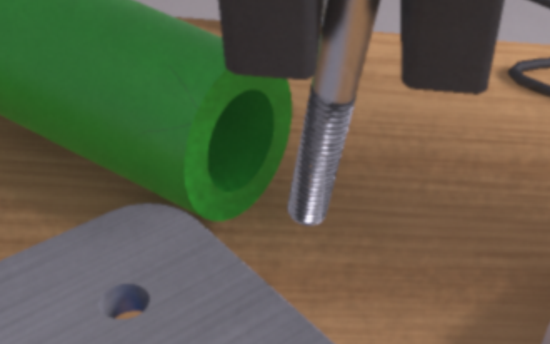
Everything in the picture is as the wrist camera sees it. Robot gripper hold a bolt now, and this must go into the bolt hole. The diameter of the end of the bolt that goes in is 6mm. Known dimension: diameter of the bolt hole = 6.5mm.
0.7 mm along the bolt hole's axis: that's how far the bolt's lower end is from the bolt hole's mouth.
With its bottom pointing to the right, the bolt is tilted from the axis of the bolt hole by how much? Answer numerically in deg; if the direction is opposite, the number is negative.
-8

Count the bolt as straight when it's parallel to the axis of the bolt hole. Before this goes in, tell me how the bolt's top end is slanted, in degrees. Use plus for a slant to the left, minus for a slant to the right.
-8°

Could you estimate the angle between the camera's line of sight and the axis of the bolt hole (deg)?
45°

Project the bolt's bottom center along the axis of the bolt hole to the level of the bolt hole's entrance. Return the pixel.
[306, 214]

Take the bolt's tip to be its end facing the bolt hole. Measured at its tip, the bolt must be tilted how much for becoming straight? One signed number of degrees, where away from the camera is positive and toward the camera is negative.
-9°

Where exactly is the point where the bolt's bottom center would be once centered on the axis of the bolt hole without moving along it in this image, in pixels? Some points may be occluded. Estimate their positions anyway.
[123, 297]

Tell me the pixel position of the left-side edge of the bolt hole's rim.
[98, 303]

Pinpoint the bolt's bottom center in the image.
[306, 211]

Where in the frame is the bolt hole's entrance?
[124, 301]

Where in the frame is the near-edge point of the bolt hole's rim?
[125, 319]

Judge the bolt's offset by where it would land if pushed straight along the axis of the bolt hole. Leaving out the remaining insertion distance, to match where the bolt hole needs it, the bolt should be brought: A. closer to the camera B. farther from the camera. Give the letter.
A

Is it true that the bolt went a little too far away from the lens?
Yes

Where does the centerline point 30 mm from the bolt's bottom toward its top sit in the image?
[344, 40]

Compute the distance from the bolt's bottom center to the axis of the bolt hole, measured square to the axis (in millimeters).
30.0 mm
